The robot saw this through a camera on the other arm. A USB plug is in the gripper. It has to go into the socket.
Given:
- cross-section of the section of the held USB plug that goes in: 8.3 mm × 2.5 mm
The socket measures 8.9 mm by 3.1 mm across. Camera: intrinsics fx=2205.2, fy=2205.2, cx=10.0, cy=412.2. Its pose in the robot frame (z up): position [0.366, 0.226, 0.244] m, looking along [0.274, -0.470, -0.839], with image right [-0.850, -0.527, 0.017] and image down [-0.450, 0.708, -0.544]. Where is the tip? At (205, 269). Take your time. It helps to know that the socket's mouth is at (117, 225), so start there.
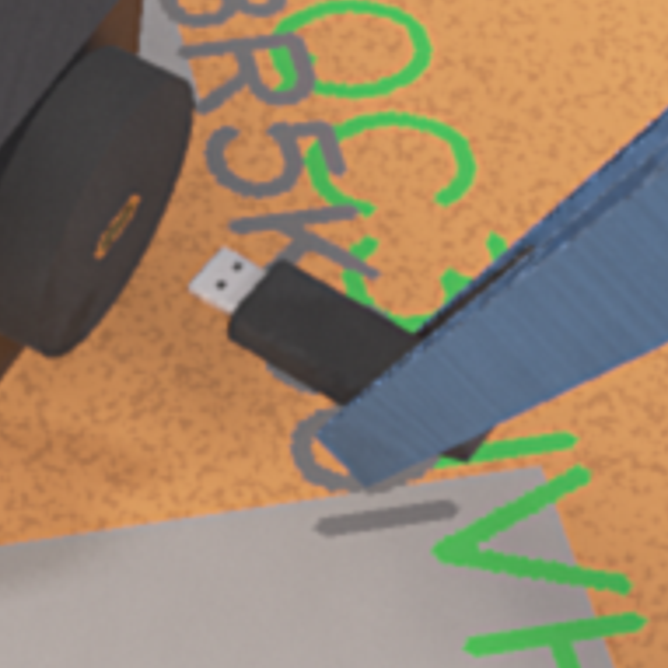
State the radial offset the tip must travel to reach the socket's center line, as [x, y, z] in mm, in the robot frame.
[0.0, -0.3, -0.5]
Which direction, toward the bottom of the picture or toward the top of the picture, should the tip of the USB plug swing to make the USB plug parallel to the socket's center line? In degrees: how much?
Down, 4 deg
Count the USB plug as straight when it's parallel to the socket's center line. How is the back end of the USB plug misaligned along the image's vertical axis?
Tilted down
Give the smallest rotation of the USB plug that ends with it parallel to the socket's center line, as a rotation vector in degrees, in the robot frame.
[0, -1, 5]
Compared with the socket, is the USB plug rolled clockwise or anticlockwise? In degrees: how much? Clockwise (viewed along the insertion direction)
Clockwise, 3 deg
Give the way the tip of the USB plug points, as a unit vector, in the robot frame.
[1.00, -0.09, -0.01]
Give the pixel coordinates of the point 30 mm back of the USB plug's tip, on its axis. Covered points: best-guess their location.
(417, 393)
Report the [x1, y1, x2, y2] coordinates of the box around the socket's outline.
[98, 199, 135, 252]
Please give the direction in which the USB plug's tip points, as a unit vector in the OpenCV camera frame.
[-0.80, -0.51, 0.32]
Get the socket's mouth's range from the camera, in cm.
27.4 cm
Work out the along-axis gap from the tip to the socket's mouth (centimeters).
1.26 cm
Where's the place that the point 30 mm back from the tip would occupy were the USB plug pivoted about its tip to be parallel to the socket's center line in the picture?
(427, 379)
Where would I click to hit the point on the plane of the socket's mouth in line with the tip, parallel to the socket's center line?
(116, 225)
